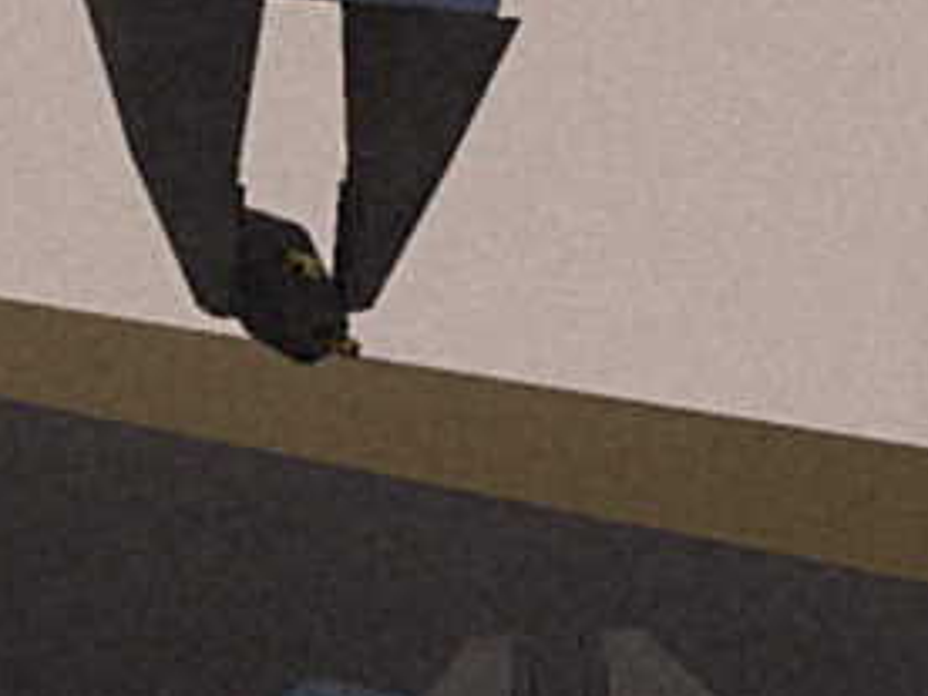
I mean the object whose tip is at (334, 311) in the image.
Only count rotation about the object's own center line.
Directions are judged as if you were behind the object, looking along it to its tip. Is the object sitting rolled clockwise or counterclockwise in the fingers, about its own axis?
clockwise
